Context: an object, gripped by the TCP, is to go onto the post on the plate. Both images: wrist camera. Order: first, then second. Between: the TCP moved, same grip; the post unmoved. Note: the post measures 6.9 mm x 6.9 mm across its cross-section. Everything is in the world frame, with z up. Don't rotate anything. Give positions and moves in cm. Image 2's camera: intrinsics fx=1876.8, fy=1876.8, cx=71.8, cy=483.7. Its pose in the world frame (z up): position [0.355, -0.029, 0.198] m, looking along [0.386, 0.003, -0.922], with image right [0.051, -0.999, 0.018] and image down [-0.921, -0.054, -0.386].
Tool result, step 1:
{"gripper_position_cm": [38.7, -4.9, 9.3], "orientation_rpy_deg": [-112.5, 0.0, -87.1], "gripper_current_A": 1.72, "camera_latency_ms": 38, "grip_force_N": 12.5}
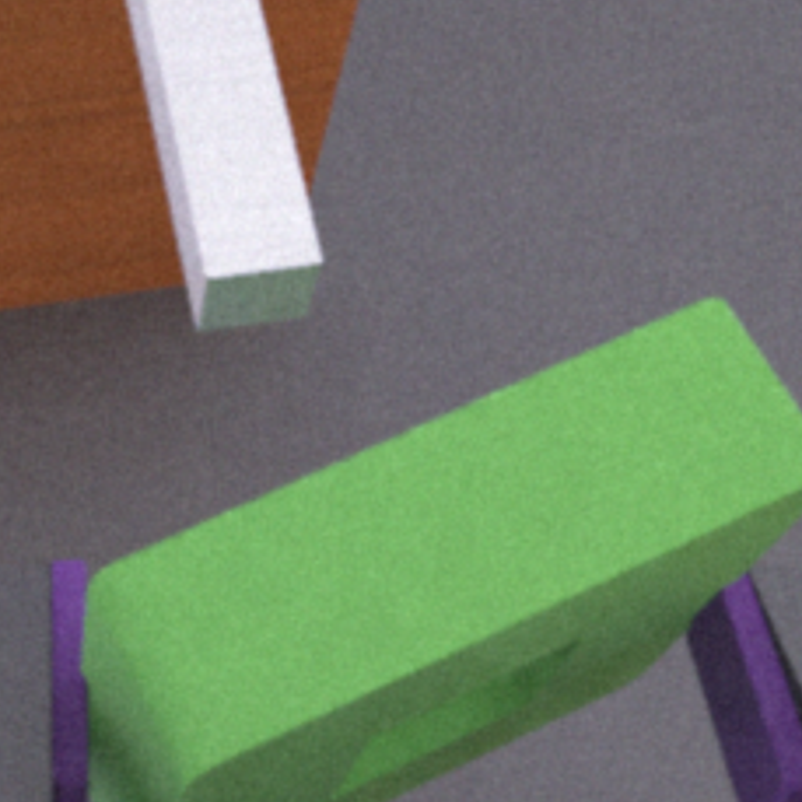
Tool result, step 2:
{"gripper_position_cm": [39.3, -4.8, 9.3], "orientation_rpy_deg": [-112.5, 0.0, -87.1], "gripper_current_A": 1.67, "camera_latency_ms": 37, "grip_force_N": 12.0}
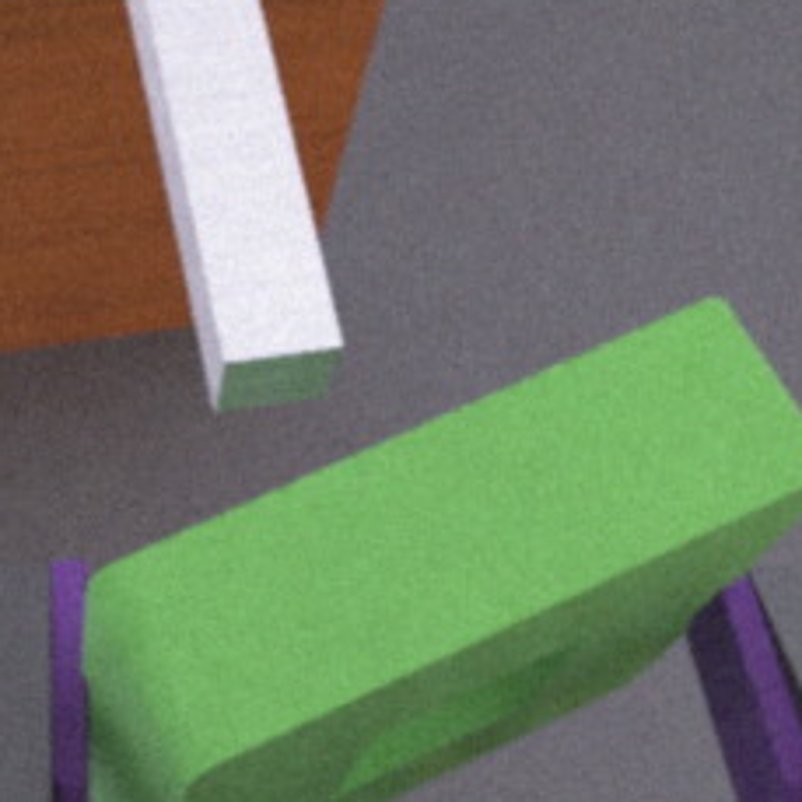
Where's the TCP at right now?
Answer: [39.3, -4.8, 9.3]
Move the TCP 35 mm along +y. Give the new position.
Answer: [39.3, -1.3, 9.3]
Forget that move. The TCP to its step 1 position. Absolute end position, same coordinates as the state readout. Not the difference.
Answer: [38.7, -4.9, 9.3]
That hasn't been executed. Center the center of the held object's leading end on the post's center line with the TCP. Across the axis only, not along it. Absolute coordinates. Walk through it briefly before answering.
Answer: Now at [39.3, -4.8, 9.3]
Move by [-0.1, 0.3, 0.3]
x: 39.3 - 0.1 = 39.2
y: -4.8 + 0.3 = -4.5
z: 9.3 + 0.3 = 9.6
Answer: [39.2, -4.5, 9.6]
